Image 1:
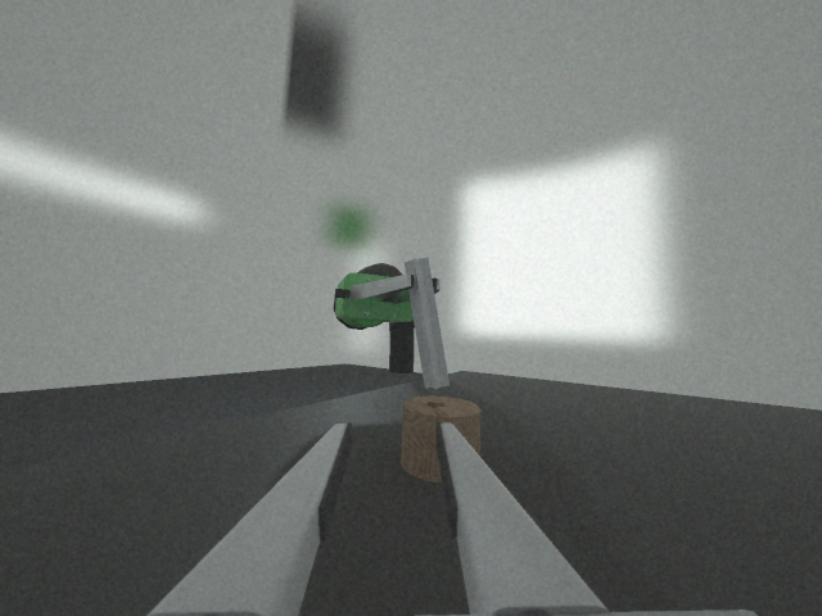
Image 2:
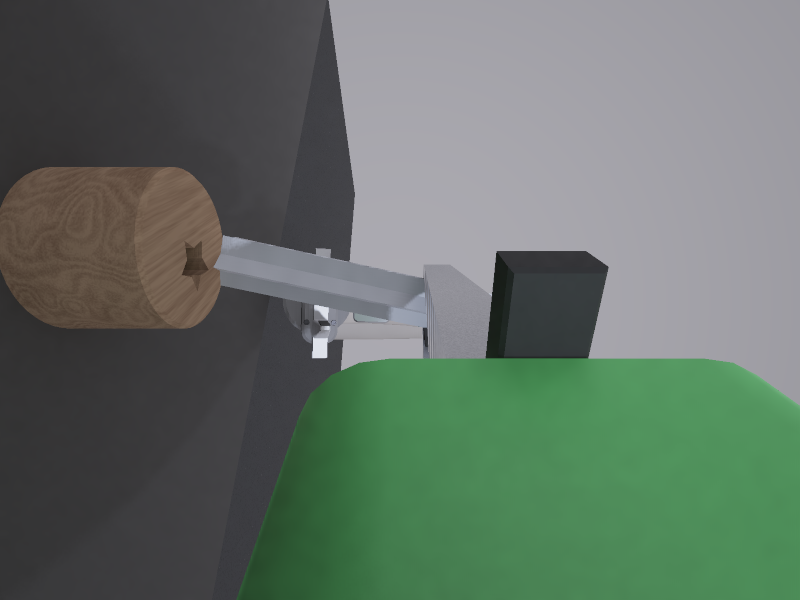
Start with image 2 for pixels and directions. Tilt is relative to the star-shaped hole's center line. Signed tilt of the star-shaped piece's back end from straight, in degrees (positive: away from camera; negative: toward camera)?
+4°
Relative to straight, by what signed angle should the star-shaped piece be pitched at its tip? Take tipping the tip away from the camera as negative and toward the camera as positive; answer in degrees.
-4°
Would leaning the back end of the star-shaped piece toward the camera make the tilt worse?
No
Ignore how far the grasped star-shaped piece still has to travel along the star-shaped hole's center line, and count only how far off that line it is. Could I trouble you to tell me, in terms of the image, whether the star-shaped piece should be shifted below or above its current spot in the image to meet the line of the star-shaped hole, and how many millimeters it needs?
Below, 2.1 mm
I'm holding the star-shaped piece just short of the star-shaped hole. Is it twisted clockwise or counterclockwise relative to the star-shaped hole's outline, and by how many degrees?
Clockwise, 3 degrees.
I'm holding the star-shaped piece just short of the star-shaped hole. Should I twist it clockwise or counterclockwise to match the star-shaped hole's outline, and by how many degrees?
Counterclockwise, 3 degrees.
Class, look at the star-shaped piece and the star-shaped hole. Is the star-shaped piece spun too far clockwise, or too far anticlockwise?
clockwise
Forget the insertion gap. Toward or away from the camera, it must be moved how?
Away from the camera
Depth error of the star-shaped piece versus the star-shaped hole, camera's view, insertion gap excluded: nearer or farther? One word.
nearer
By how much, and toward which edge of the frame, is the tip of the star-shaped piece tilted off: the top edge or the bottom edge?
12° toward the top edge
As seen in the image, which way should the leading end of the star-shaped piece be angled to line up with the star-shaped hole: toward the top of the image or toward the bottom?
bottom
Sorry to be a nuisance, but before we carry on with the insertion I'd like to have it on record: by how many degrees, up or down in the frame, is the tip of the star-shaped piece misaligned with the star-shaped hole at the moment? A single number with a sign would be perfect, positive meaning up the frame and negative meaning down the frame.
+12°
